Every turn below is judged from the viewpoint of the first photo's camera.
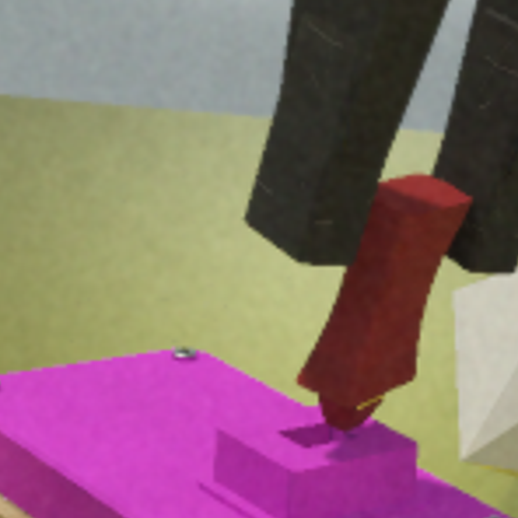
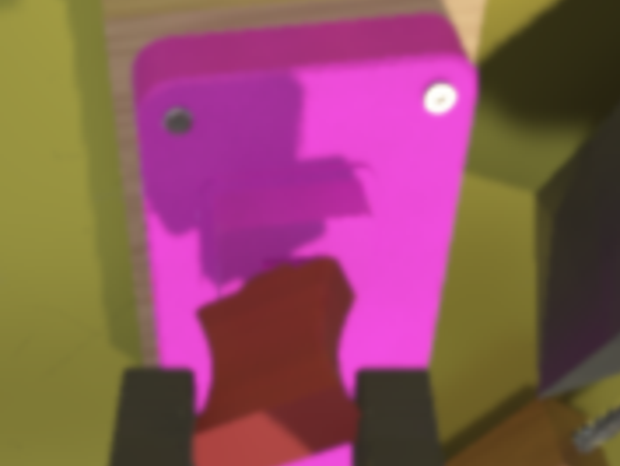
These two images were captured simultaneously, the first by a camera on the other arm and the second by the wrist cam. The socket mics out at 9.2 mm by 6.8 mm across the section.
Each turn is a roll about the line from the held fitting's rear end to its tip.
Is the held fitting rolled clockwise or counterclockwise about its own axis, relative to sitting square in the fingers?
Counterclockwise
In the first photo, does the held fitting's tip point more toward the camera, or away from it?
Away
